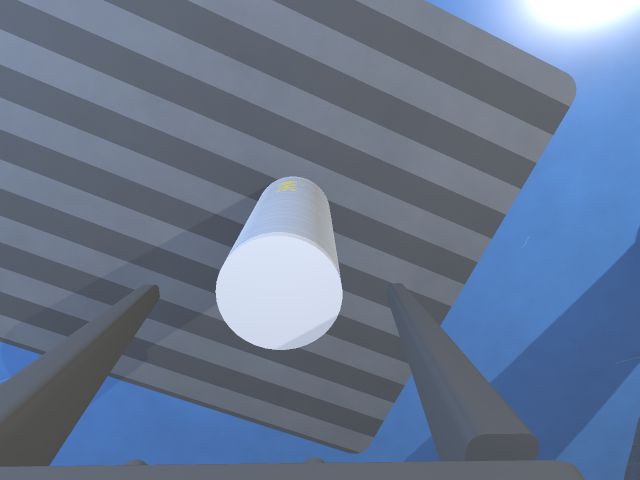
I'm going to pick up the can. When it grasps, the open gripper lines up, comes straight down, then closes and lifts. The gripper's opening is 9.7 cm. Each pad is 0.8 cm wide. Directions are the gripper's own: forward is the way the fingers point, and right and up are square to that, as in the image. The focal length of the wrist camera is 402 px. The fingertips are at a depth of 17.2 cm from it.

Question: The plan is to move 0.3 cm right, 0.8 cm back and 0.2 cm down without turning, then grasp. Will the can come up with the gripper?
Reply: No.
